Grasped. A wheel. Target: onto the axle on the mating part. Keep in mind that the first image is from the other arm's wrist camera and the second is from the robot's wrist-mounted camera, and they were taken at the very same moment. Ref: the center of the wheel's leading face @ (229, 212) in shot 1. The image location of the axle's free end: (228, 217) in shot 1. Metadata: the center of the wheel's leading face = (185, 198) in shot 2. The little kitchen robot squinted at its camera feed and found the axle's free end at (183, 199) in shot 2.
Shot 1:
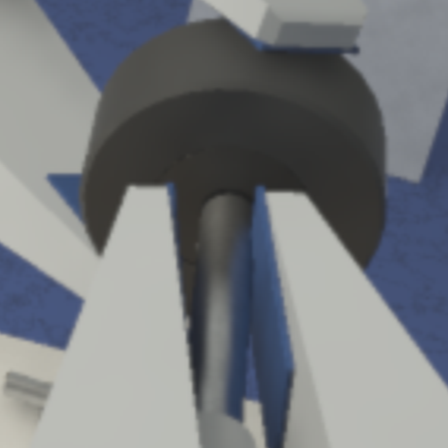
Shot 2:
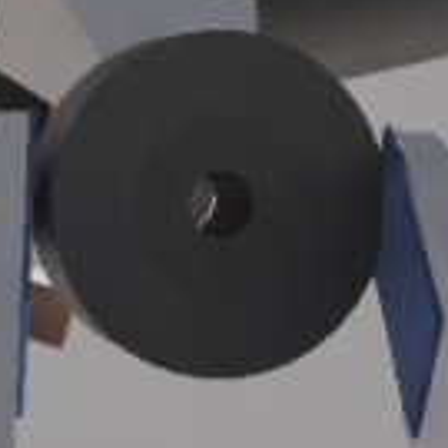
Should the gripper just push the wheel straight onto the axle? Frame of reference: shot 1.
No. Tilt the wheel's rear end 4 degrees to the far side, pivoting on its leading end. Then guide it straight on.

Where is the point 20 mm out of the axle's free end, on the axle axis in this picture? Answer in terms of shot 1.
(235, 140)

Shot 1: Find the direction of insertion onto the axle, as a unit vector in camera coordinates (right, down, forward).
[-0.16, 0.52, -0.84]

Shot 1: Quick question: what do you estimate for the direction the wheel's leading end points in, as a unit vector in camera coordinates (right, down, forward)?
[-0.17, 0.58, -0.80]

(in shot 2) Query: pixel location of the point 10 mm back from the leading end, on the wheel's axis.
(207, 202)

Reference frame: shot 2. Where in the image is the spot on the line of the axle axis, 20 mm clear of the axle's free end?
(216, 204)

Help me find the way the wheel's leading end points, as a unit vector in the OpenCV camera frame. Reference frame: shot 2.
[-0.15, 0.01, 0.99]

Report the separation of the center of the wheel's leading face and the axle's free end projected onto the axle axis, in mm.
1.6 mm

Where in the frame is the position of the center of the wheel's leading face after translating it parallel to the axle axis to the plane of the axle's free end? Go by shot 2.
(183, 198)

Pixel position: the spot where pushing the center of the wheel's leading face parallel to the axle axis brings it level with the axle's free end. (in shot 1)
(229, 218)

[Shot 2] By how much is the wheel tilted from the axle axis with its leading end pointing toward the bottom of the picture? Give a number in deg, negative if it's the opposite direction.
-1
